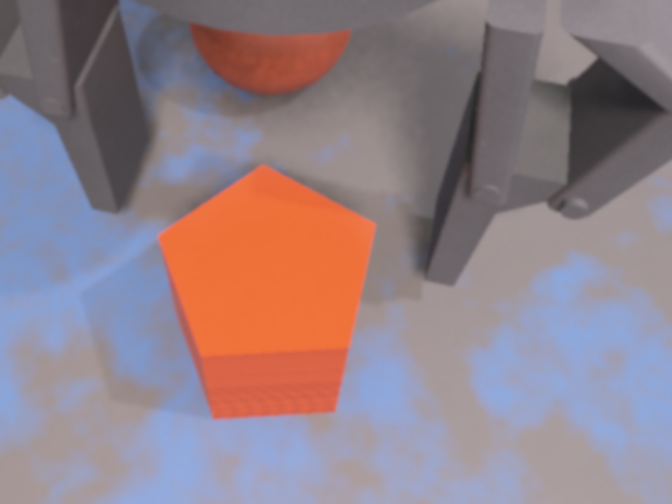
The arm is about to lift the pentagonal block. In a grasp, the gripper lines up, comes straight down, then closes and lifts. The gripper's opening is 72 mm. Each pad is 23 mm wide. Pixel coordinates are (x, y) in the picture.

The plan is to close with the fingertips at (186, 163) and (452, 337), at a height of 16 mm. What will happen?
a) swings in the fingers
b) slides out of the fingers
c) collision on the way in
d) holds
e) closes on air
d
